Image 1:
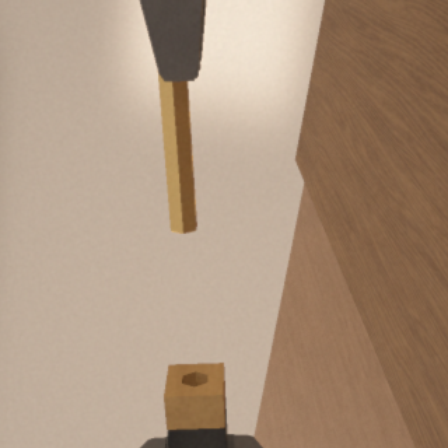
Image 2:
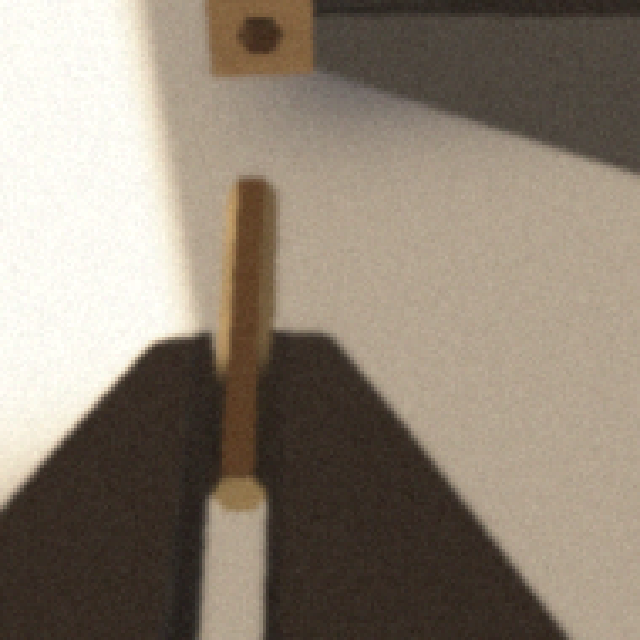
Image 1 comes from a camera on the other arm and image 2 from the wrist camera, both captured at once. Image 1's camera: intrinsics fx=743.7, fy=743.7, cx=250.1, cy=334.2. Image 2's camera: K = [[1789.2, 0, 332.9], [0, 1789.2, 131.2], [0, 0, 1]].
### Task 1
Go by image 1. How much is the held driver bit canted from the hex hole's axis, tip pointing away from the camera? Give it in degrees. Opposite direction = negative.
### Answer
0
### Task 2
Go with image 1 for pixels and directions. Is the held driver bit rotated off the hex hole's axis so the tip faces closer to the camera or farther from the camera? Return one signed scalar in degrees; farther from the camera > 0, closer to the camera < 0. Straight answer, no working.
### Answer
0
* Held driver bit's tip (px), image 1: (184, 229)
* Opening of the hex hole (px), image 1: (194, 379)
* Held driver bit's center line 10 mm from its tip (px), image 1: (178, 156)
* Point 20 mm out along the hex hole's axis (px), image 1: (186, 256)
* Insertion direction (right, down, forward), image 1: [0.03, 0.88, 0.47]
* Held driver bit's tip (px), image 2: (252, 192)
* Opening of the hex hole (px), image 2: (260, 35)
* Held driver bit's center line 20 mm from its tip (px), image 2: (245, 363)
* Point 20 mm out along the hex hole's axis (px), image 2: (254, 163)
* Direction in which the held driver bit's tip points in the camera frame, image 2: [-0.01, -0.56, 0.83]
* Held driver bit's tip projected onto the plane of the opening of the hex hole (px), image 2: (260, 35)
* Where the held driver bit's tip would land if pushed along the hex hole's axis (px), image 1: (194, 379)
